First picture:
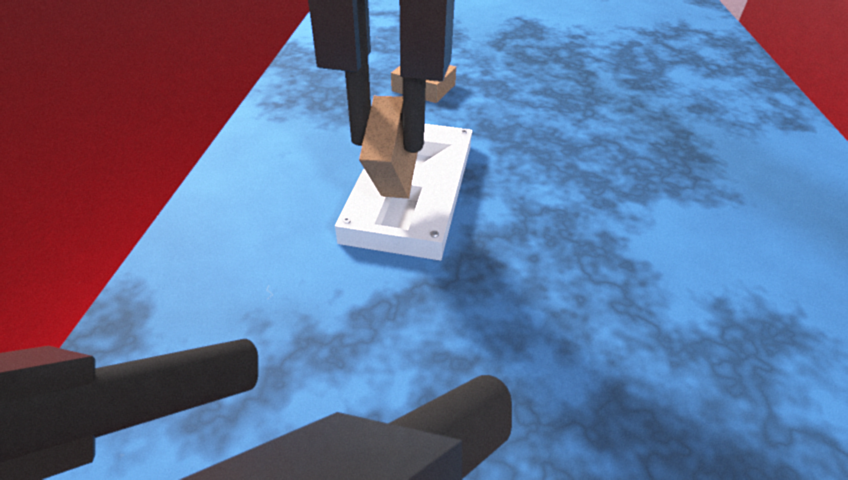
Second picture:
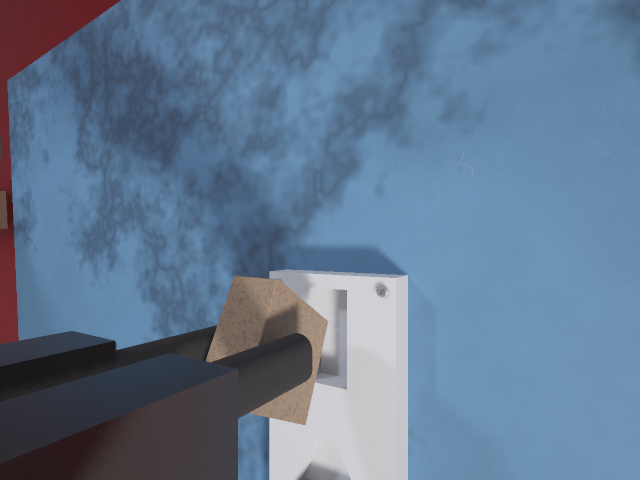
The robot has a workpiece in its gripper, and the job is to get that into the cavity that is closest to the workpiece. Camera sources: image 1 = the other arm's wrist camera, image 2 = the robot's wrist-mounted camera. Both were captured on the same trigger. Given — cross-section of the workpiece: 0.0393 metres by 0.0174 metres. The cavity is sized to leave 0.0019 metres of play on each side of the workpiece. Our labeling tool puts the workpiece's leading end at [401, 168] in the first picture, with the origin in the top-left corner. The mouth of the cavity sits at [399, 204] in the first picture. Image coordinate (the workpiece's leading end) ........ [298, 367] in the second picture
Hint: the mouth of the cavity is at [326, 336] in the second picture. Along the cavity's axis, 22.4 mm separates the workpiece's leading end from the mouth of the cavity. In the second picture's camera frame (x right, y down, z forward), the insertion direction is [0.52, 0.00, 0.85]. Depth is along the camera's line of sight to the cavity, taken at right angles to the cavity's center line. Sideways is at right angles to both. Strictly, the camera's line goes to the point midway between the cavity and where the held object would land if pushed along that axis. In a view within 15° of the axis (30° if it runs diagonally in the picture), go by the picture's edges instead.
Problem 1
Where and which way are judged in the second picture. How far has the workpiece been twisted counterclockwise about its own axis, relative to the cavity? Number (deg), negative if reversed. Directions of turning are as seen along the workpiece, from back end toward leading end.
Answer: 0.0

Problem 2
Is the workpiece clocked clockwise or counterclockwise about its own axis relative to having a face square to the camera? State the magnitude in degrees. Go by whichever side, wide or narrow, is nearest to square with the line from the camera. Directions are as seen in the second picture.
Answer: Counterclockwise, 13.4 degrees

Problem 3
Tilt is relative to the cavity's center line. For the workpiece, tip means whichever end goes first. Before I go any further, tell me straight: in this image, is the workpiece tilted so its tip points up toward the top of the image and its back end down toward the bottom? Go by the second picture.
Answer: No

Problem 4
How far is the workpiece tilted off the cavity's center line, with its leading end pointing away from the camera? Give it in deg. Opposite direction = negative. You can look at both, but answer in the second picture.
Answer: 19.3
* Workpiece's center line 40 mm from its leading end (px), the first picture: [384, 132]
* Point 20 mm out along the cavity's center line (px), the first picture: [399, 178]
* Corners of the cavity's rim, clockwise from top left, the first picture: [391, 182], [423, 186], [408, 229], [373, 224]
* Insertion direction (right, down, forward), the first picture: [-0.02, 0.73, 0.69]
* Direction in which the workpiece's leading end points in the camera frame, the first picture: [0.18, 0.34, 0.92]
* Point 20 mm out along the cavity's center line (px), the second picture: [300, 347]
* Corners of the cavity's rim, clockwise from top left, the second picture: [306, 286], [347, 290], [347, 389], [306, 380]
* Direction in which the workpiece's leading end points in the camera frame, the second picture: [0.37, 0.46, 0.80]
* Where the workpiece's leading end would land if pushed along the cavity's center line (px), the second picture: [326, 353]
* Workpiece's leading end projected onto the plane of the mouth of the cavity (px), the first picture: [401, 197]

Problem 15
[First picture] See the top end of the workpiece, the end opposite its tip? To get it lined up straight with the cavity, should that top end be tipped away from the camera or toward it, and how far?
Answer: Away from the camera, 25.8 degrees.

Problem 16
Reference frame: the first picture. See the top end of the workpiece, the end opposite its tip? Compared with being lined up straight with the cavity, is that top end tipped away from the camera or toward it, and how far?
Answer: Toward the camera, 25.8 degrees.
